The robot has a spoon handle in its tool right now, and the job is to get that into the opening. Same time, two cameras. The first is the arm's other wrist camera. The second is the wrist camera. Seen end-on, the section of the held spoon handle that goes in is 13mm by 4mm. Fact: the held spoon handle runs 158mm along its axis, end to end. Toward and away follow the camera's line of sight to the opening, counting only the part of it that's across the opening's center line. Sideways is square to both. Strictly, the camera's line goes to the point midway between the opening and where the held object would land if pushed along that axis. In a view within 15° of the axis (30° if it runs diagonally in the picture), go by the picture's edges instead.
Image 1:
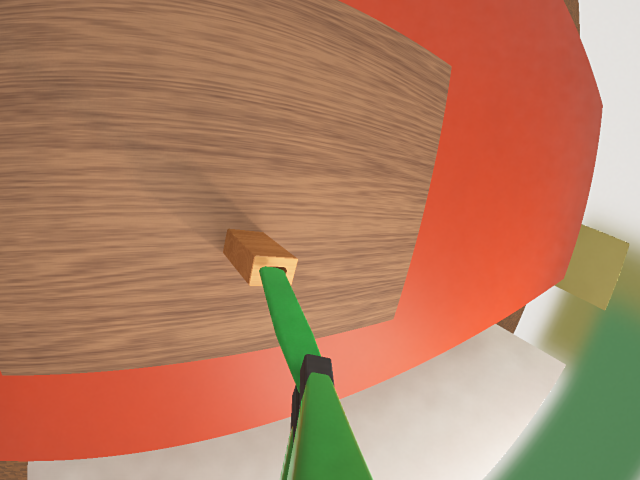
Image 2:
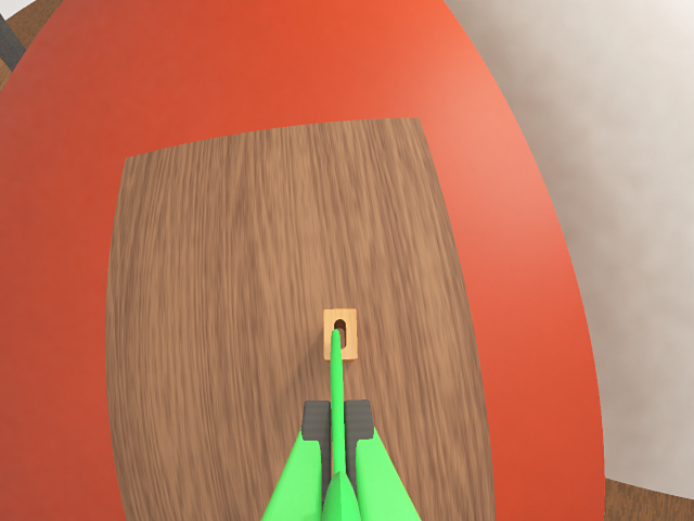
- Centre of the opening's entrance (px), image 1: x=274, y=271
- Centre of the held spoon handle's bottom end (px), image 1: x=271, y=269
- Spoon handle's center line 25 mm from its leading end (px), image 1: x=278, y=291
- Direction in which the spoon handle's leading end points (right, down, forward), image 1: [-0.26, -0.30, 0.92]
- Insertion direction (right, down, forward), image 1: [-0.54, -0.34, 0.77]
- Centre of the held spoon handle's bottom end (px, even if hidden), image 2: x=335, y=340
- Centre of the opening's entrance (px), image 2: x=340, y=334
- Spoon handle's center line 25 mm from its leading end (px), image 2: x=335, y=354
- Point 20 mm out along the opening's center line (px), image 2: x=340, y=329
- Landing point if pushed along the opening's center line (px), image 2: x=335, y=341
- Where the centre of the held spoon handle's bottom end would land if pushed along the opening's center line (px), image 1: x=269, y=267

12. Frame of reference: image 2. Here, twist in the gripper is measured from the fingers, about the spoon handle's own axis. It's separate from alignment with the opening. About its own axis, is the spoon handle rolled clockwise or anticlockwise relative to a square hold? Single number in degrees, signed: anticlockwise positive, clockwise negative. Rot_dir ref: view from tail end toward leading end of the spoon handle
0

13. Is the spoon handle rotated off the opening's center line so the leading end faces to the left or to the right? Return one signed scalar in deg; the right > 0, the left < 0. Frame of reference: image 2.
-1

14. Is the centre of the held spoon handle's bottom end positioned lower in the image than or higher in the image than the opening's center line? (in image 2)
Lower

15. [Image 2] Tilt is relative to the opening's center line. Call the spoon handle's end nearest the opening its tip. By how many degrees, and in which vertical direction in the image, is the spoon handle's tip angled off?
18° up

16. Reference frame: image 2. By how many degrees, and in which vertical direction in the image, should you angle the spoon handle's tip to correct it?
18° down
